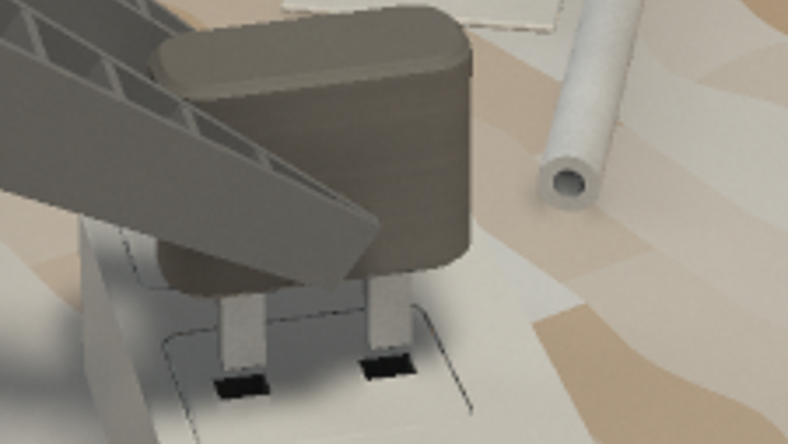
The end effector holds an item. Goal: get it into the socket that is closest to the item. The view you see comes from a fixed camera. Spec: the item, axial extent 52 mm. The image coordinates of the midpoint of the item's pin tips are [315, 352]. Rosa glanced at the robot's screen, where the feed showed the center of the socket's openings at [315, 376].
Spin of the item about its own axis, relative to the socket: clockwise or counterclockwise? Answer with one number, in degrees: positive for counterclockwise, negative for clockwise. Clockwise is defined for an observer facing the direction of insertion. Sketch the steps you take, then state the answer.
Across its leading end, its midline runs from [220, 365] to [408, 339]
Matched to the socket, that would run from [220, 365] to [408, 339]
So it's rolled about 0°
=> 0
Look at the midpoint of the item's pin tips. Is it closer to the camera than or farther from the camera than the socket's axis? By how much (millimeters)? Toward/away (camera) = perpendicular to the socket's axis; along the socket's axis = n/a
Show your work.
Leading end at [315, 352], socket at [315, 376]
Gap along the axis ≈ 4.3 mm
Pushed straight in, it lands at [315, 376]
Its miss has a component of 0.1 px closer to the camera
Scale that way ≈ 3.84 px/mm
Offset = 0.1 / 3.84 = 0.0 mm
=> 0.0 mm
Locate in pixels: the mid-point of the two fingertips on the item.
[333, 207]
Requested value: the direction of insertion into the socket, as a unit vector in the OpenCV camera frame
[0.01, 0.90, 0.43]
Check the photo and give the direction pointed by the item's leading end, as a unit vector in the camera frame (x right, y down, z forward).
[0.02, 0.90, 0.43]
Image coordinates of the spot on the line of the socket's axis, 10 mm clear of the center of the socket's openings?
[314, 319]
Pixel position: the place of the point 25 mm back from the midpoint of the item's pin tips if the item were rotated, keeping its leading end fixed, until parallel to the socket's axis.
[314, 206]
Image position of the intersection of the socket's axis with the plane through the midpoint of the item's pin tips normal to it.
[315, 352]
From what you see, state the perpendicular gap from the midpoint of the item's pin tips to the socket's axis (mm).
0.0
